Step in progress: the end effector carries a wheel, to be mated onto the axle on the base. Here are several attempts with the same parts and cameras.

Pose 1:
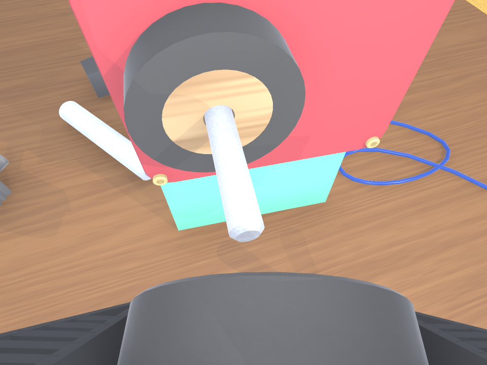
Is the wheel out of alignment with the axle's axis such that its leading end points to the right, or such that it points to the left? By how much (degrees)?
right, 14 degrees
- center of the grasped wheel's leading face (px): (267, 312)
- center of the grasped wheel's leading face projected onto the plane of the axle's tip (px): (249, 237)

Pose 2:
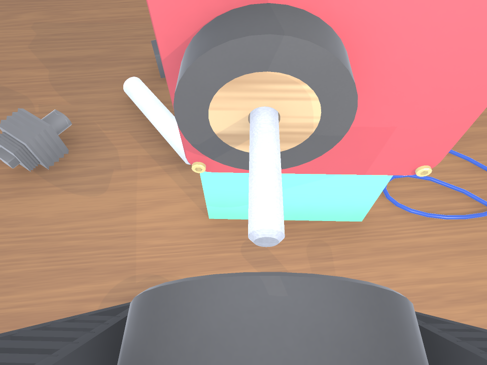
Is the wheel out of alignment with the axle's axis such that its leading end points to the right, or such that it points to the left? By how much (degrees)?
0 degrees
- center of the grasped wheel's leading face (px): (267, 312)
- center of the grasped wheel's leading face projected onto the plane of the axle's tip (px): (266, 242)

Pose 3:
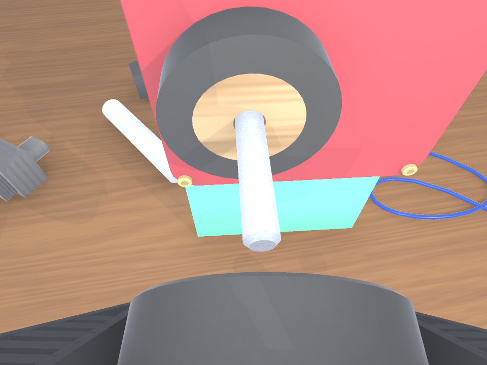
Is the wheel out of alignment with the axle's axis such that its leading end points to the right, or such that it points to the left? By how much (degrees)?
right, 5 degrees
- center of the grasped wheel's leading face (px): (267, 312)
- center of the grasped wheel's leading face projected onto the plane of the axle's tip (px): (261, 253)

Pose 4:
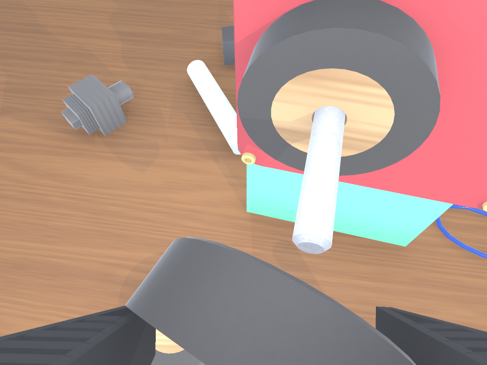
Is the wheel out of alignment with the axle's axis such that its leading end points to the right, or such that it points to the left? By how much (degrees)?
right, 16 degrees
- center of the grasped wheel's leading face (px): (282, 315)
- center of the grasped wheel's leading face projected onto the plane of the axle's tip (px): (294, 250)

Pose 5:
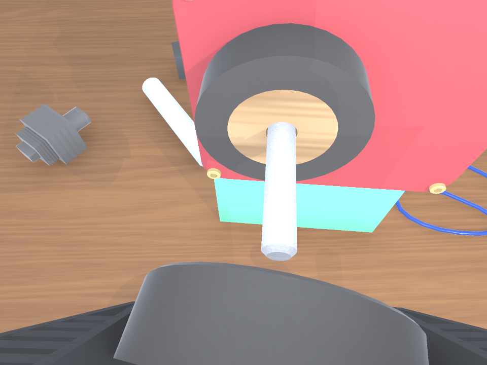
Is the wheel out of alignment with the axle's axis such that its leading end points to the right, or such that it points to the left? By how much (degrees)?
right, 8 degrees
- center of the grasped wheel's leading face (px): (274, 313)
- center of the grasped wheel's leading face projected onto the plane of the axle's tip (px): (276, 249)

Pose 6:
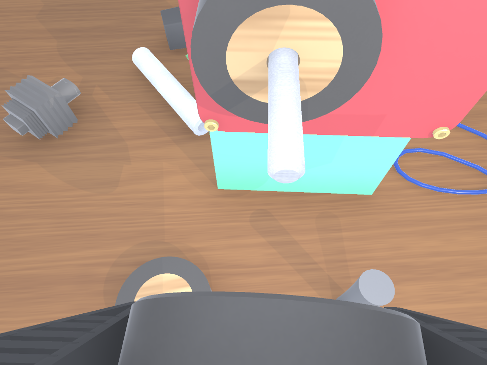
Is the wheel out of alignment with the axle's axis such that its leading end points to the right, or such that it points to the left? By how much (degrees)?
right, 2 degrees
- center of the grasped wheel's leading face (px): (269, 317)
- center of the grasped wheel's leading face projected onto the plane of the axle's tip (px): (270, 194)

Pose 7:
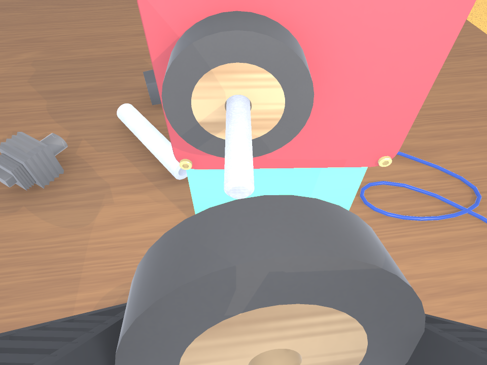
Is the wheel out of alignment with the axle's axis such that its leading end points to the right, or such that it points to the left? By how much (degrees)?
left, 6 degrees
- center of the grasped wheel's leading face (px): (261, 294)
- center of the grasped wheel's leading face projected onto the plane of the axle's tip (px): (255, 189)

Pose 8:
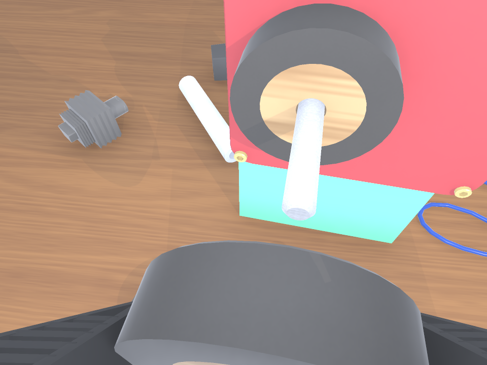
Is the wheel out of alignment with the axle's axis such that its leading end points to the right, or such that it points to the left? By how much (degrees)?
left, 1 degree
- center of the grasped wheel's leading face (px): (273, 307)
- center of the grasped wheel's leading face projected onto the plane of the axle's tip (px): (287, 211)
